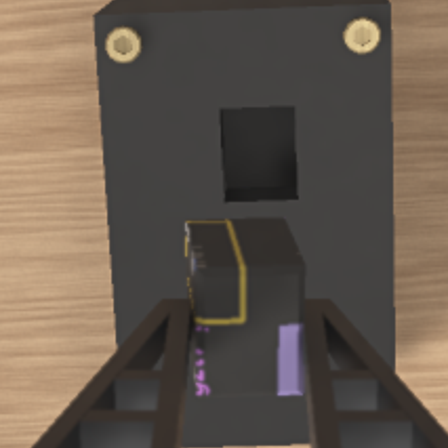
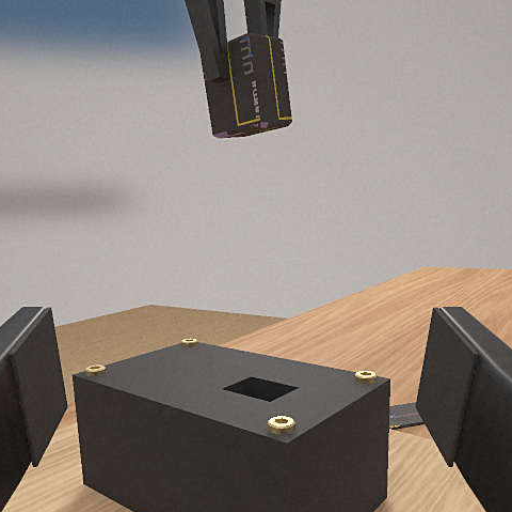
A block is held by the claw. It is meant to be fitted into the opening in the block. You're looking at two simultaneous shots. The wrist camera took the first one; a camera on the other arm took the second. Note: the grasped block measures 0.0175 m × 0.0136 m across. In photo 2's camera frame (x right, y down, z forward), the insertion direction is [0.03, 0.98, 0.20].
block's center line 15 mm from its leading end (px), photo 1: x=245, y=314
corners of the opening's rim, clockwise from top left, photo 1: x=219, y=108, x=295, y=105, x=298, y=199, x=223, y=202
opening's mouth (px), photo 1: x=259, y=154
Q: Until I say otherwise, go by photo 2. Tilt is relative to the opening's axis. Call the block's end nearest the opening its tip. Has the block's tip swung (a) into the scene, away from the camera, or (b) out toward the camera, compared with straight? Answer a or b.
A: a
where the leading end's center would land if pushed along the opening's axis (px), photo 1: x=244, y=168
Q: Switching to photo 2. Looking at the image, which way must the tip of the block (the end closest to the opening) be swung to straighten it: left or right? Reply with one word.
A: left
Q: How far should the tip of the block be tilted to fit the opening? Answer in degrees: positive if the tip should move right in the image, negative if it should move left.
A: -7°
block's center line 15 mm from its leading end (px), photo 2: x=244, y=73
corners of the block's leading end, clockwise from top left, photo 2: x=218, y=138, x=260, y=127, x=287, y=126, x=245, y=136
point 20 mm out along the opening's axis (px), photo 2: x=258, y=322
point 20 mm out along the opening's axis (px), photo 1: x=258, y=177
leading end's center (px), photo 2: x=252, y=132
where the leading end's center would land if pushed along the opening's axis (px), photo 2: x=259, y=383
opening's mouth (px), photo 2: x=260, y=388
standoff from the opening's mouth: 0.0725 m
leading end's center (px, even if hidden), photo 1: x=234, y=276
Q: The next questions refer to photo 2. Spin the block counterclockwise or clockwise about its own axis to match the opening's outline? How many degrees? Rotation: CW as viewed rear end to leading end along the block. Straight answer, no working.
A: 2 degrees counterclockwise
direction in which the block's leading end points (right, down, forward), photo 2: [0.15, 0.96, 0.25]
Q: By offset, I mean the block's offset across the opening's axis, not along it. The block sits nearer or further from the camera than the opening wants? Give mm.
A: Further, 4.0 mm.
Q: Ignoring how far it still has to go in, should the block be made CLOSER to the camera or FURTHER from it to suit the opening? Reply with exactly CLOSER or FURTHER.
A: CLOSER
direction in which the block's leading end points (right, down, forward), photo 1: [-0.10, -0.32, 0.94]
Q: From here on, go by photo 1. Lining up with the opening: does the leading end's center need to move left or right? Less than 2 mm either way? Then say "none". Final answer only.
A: right
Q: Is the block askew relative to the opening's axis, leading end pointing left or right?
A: left
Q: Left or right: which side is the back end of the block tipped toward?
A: Right
